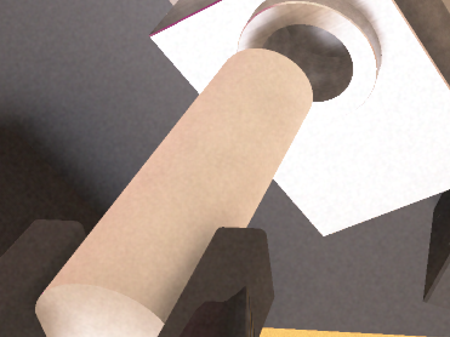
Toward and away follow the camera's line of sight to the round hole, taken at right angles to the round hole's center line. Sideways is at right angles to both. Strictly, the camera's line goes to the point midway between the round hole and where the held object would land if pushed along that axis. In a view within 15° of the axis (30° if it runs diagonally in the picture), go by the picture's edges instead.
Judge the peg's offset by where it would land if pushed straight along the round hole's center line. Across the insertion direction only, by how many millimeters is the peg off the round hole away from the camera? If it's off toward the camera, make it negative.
+4.8 mm

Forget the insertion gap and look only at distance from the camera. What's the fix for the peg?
Move it toward the camera.

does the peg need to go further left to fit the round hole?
no

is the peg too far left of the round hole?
yes

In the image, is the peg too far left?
Yes

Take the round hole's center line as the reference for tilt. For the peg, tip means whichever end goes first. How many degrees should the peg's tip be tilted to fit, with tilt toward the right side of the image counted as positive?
-4°

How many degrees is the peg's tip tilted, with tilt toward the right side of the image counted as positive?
4°
